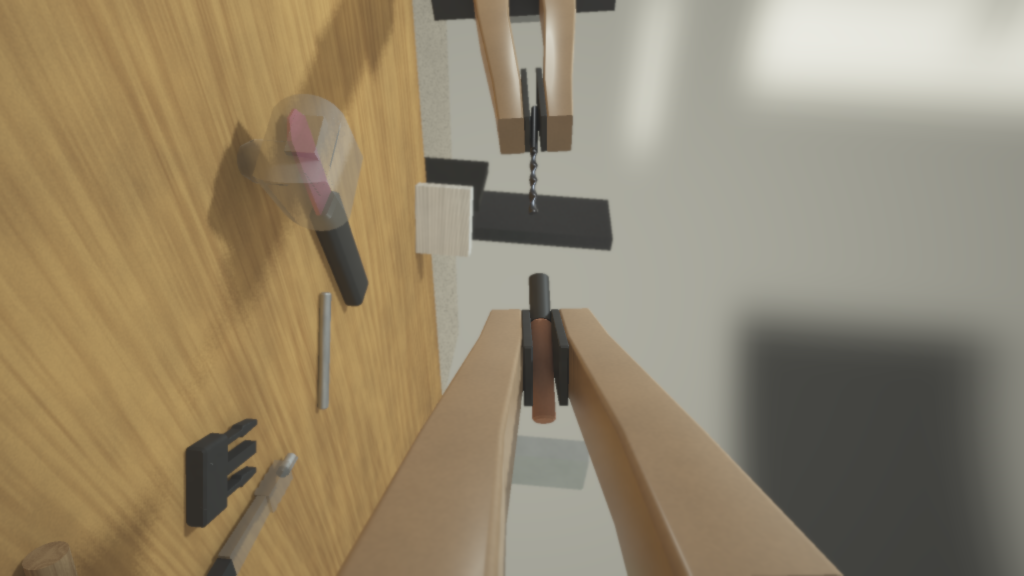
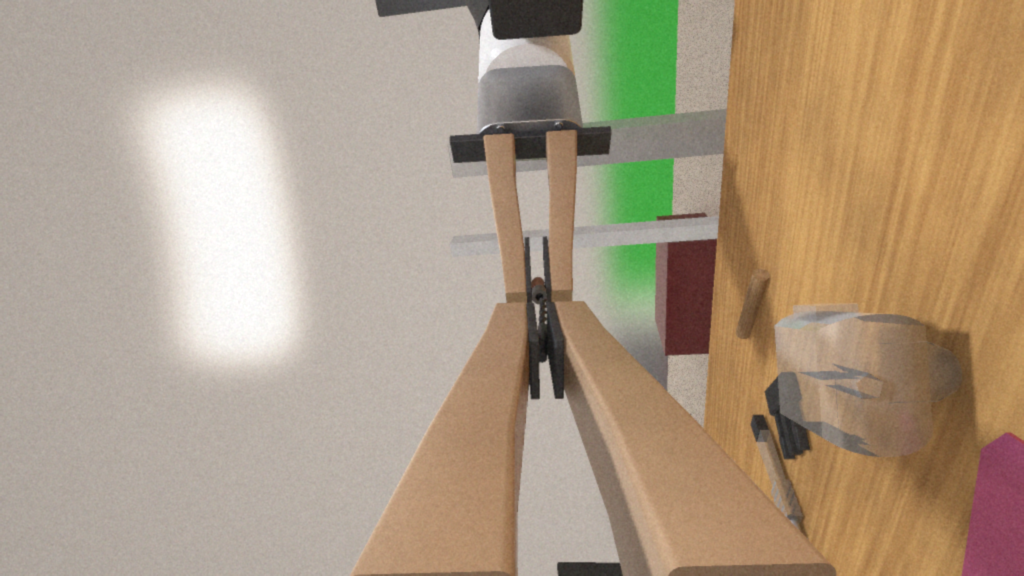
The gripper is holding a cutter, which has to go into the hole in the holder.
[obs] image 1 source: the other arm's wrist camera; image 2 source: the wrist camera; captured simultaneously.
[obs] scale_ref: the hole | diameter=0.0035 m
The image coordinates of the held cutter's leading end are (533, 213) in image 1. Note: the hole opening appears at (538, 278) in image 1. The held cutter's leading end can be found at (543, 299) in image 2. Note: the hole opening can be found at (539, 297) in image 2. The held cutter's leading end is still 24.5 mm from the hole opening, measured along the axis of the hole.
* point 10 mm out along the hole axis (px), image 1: (537, 252)
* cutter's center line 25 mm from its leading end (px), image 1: (533, 164)
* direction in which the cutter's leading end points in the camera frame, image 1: [-0.03, 0.81, -0.59]
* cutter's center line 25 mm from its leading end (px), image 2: (543, 319)
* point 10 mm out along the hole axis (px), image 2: (540, 300)
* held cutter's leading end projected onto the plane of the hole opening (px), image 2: (542, 290)
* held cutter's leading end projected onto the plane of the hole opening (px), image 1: (535, 273)

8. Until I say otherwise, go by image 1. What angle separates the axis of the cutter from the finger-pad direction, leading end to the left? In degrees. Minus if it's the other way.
4

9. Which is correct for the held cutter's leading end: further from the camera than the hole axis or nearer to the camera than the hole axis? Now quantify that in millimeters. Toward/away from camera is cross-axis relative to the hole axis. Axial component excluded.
nearer, 3 mm

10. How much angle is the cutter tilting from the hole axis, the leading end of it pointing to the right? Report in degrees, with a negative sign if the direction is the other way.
-2

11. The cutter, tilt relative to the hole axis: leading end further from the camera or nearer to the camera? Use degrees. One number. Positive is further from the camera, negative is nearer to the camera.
-6
